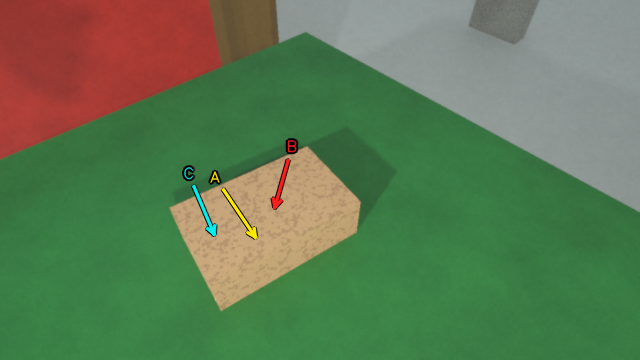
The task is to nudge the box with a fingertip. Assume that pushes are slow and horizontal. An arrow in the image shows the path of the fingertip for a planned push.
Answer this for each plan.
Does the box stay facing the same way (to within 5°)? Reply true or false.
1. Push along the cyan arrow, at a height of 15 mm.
false
